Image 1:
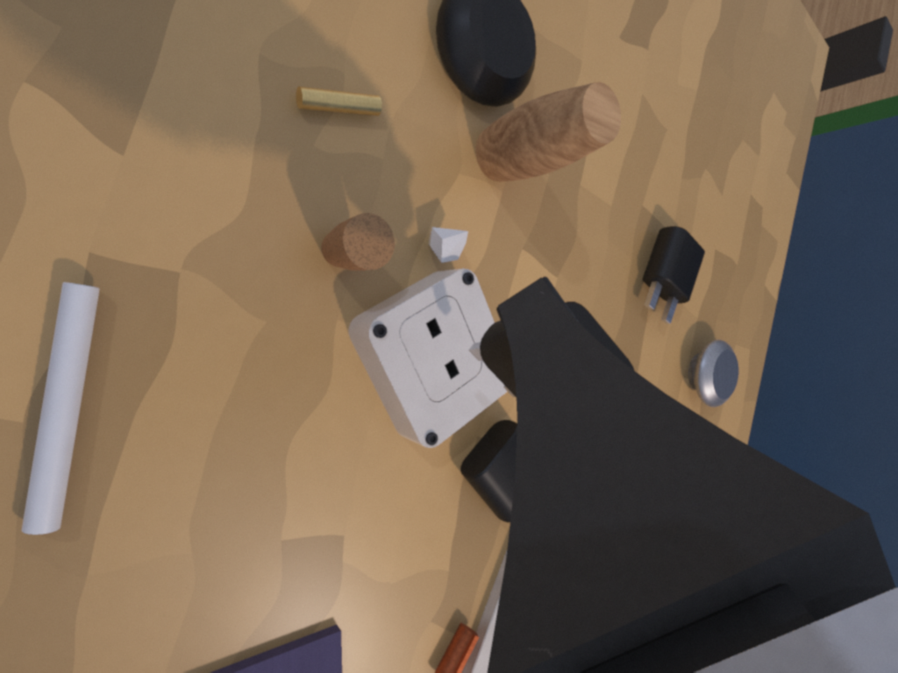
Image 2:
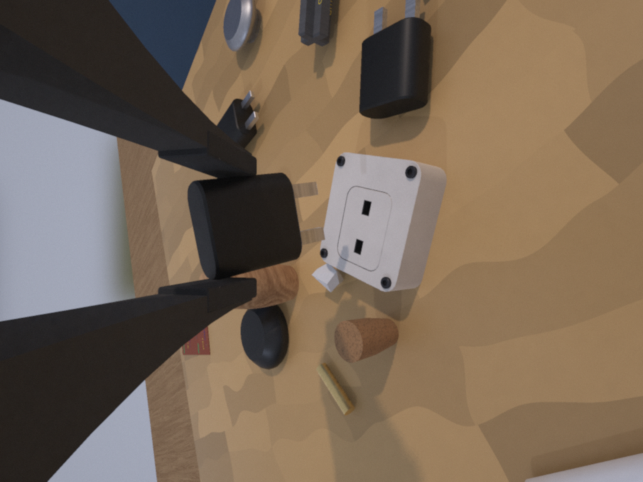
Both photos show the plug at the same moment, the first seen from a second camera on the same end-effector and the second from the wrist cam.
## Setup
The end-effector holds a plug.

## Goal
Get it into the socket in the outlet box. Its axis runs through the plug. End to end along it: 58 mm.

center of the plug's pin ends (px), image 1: (492, 370)
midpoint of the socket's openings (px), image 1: (443, 349)
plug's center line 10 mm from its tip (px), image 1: (506, 369)
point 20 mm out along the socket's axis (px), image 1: (468, 352)
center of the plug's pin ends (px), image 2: (318, 211)
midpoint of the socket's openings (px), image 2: (362, 227)
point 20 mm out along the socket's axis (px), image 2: (335, 226)
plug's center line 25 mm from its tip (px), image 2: (274, 219)
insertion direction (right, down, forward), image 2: [0.77, 0.00, 0.64]
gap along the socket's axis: 33 mm
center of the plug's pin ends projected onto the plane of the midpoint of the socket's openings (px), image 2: (365, 214)
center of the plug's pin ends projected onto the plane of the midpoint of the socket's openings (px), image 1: (448, 362)
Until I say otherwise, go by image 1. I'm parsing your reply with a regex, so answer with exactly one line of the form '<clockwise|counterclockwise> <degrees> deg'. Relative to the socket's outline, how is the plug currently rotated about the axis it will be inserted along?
counterclockwise 16 deg
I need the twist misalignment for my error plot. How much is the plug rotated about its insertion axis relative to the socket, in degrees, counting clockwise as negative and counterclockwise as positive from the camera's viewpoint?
16°
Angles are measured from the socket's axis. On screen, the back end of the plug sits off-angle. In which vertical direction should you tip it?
Down
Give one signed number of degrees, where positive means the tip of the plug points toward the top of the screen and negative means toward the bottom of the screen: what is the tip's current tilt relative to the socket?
-9
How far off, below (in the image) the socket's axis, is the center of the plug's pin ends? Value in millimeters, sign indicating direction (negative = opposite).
+6
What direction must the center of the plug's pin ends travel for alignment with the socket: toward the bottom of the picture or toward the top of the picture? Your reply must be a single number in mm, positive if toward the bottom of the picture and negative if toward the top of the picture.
-6
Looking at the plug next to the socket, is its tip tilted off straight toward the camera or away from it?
Its tip is tilted off away from the camera.
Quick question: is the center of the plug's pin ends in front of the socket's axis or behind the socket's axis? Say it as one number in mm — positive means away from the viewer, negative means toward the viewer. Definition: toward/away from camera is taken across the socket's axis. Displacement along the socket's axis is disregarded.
+4
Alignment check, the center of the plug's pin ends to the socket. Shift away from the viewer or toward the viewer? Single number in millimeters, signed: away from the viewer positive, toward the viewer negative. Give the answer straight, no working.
-4
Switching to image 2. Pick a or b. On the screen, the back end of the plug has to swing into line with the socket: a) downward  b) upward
b
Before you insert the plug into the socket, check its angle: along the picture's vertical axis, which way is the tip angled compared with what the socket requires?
Up
